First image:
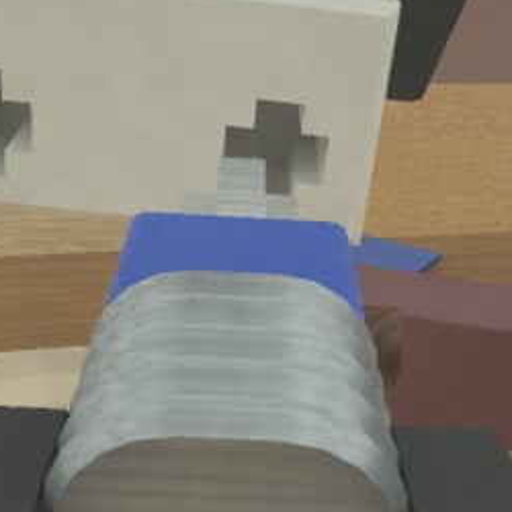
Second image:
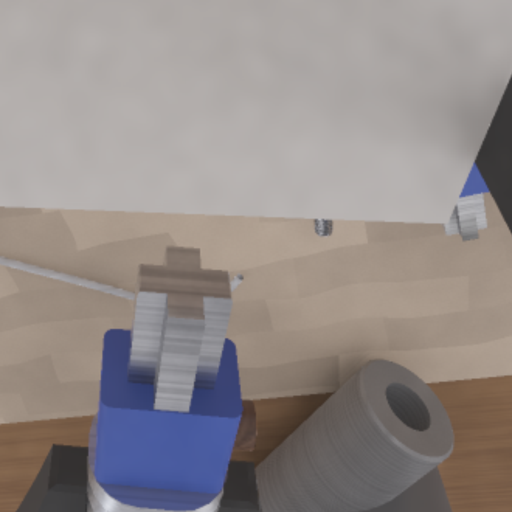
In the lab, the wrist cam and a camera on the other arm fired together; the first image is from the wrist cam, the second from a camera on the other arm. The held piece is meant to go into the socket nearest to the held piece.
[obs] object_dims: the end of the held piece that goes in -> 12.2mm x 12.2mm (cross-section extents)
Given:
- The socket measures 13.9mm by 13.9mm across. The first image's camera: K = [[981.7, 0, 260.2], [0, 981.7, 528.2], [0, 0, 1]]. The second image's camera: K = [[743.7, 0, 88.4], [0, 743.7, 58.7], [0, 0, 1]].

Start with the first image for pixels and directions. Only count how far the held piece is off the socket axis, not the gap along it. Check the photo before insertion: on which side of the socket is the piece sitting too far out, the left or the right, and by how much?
The left, 4.2 mm

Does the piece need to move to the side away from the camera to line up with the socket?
Yes

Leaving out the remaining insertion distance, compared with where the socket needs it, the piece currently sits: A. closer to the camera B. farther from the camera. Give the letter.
A

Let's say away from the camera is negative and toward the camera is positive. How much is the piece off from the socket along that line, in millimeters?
+2.1 mm

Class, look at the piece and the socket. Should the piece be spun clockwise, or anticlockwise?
clockwise

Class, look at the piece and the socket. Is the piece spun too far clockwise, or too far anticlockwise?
anticlockwise
